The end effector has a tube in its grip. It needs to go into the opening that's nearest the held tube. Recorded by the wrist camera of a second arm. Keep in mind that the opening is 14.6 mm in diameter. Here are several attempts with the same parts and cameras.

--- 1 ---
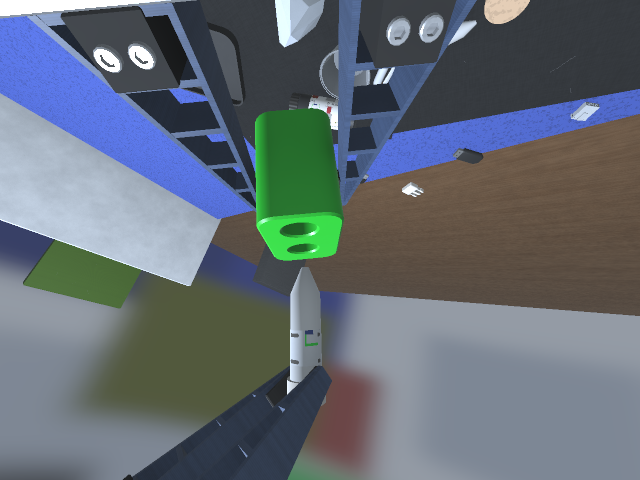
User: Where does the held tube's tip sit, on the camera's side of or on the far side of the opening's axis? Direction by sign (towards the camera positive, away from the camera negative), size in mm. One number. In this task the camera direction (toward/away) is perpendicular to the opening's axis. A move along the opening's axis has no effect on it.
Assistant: 0.2
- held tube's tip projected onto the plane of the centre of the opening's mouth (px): [303, 249]
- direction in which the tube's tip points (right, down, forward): [-0.03, -0.97, 0.26]

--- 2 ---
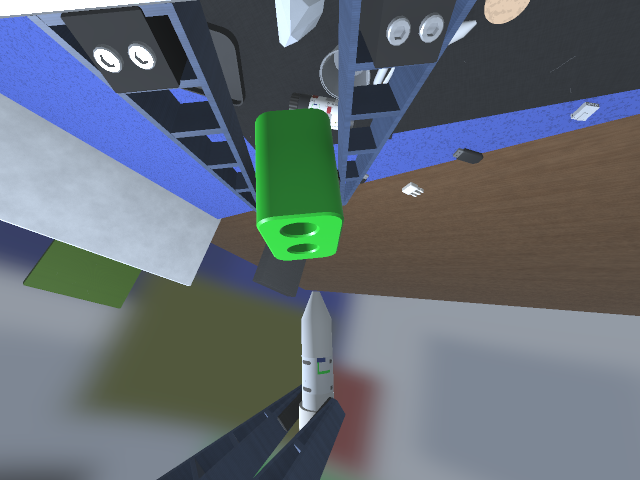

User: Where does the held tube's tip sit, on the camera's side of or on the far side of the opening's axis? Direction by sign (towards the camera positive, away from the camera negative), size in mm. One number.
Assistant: -2.7
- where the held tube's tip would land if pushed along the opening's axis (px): [312, 250]
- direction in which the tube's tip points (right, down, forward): [-0.03, -0.98, 0.22]

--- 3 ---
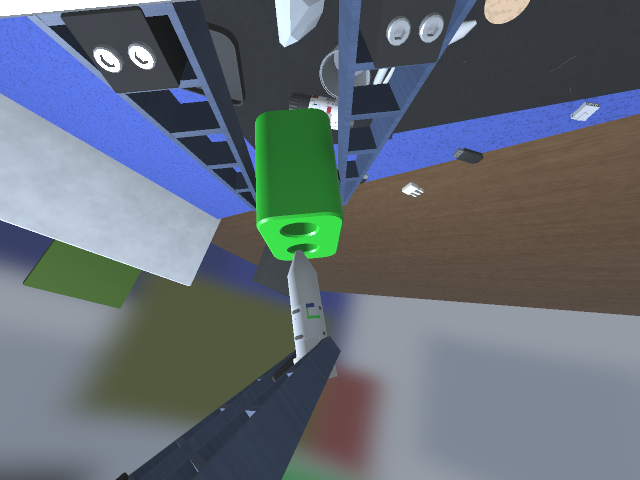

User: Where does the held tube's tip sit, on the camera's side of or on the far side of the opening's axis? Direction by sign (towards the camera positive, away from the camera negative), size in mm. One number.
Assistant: -1.8
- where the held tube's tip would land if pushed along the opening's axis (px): [298, 250]
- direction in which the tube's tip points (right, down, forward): [-0.16, -0.88, 0.45]
